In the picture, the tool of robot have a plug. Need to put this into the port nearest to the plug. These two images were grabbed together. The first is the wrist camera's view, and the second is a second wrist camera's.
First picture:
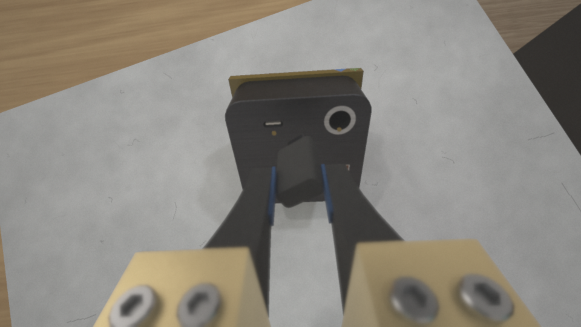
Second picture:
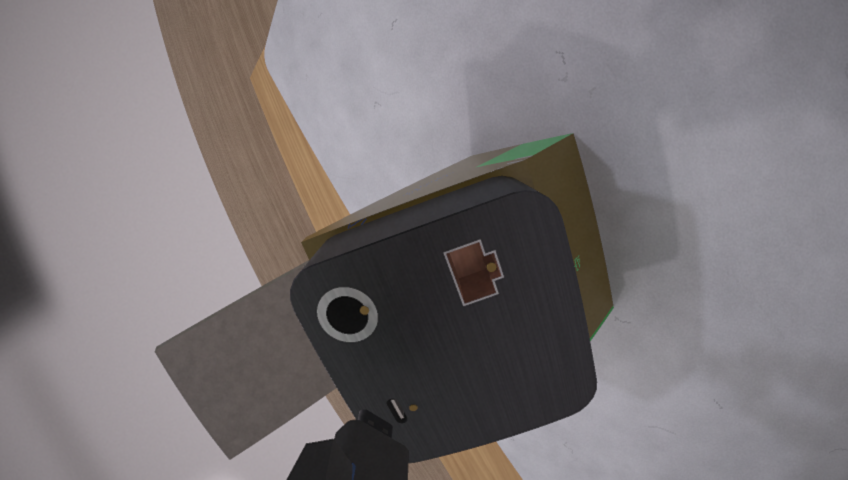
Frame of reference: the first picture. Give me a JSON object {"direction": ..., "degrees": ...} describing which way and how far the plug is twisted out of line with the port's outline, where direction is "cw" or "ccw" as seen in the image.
{"direction": "ccw", "degrees": 30}
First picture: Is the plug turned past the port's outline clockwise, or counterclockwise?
counterclockwise
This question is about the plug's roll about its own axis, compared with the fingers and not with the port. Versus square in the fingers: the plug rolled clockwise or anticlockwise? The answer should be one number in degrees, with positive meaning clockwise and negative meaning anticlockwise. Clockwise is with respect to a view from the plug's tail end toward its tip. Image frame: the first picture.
-30
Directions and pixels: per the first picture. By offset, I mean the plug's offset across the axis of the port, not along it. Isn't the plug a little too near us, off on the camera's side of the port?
Yes
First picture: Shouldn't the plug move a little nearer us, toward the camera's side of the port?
No
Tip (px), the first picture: (296, 140)
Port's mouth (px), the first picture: (273, 124)
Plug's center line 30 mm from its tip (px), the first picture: (299, 193)
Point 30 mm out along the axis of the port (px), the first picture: (268, 165)
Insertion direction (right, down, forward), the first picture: [0.00, -0.61, 0.80]
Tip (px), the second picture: (376, 419)
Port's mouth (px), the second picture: (397, 411)
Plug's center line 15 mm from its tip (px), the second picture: (368, 472)
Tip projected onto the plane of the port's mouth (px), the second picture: (382, 381)
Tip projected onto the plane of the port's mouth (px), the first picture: (296, 123)
